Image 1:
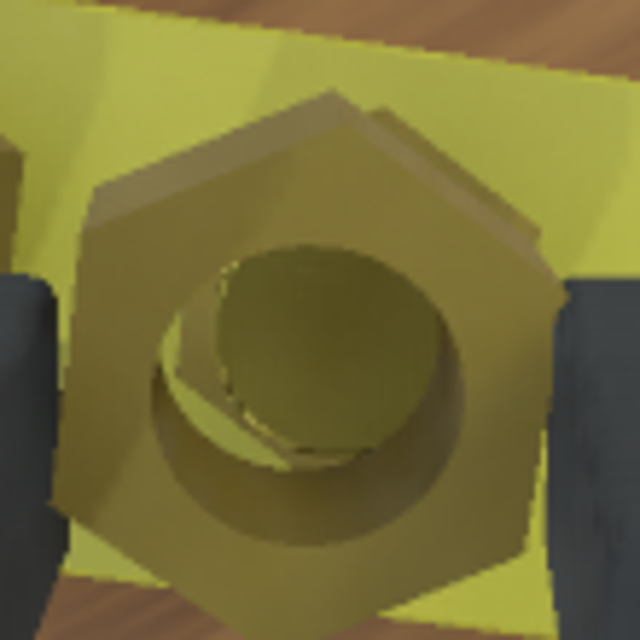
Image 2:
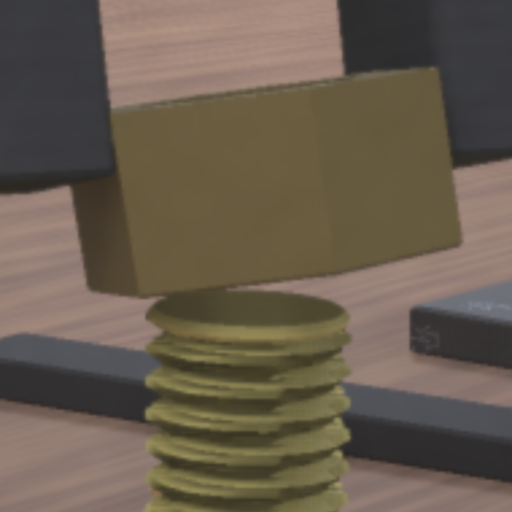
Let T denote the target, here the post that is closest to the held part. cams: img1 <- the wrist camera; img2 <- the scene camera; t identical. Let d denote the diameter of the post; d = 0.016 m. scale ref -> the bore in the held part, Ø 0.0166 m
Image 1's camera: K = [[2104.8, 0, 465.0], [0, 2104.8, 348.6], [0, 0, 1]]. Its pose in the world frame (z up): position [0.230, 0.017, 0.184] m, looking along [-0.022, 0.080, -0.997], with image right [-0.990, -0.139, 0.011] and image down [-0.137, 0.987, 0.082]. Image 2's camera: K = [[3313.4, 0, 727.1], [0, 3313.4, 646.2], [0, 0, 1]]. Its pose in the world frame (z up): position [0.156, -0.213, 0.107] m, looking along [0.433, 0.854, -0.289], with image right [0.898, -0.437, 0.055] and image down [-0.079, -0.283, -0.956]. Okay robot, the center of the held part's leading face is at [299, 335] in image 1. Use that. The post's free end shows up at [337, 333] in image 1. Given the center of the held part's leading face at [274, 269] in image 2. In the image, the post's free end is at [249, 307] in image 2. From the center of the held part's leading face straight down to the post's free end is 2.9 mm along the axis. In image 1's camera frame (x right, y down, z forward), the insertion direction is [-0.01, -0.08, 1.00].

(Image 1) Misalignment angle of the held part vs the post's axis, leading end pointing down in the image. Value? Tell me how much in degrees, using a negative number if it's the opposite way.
-10
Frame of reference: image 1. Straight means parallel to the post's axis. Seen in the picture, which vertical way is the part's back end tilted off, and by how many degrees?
Down, 10°
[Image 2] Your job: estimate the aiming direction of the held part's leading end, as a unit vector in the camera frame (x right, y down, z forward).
[0.13, 0.97, 0.20]
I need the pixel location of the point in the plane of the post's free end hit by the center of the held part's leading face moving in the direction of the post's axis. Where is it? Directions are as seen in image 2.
[274, 306]
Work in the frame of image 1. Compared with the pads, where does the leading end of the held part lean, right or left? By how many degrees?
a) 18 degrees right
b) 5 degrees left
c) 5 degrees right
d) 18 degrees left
b
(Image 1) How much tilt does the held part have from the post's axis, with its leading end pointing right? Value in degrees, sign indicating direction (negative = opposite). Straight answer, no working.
-6
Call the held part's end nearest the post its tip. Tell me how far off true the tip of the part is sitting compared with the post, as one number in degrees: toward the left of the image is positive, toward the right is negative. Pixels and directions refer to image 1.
6°
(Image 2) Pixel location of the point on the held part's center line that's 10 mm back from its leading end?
[254, 139]
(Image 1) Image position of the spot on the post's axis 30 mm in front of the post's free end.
[304, 381]
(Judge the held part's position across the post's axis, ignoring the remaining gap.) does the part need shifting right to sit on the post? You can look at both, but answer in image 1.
yes
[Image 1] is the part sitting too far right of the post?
no
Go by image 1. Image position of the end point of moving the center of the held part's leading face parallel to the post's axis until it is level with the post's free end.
[303, 332]
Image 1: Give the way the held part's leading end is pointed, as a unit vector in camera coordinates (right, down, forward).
[-0.11, -0.25, 0.96]
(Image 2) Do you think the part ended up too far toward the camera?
No
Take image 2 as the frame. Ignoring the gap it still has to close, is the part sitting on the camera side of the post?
No
